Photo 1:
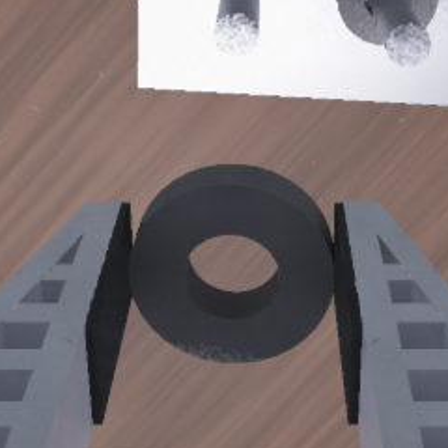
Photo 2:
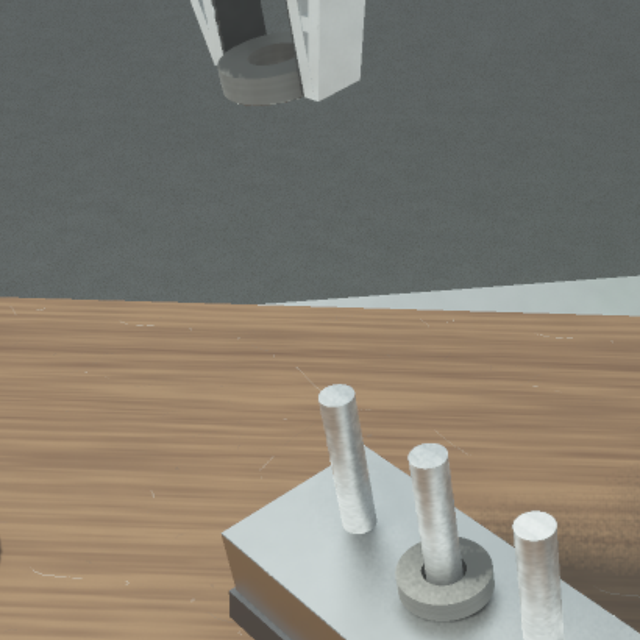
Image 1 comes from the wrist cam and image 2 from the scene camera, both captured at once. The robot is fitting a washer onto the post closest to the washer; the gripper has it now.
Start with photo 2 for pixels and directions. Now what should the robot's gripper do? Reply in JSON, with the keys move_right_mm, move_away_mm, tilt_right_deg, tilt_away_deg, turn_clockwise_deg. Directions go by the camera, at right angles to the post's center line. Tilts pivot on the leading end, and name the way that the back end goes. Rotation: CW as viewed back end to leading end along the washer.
{"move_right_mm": -0.3, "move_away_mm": 2.5, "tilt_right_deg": 1, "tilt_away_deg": -2, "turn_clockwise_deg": 0}
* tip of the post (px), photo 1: (236, 35)
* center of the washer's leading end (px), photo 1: (234, 252)
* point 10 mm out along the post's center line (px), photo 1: (235, 50)
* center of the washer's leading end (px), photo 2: (279, 81)
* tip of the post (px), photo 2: (336, 395)
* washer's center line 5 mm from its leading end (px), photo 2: (275, 58)
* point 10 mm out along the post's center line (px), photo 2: (330, 362)
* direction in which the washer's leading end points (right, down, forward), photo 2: [0.18, 0.79, 0.58]
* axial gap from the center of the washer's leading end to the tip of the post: 83.8 mm
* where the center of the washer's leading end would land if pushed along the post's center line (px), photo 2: (338, 401)
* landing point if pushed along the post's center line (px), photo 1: (247, 40)
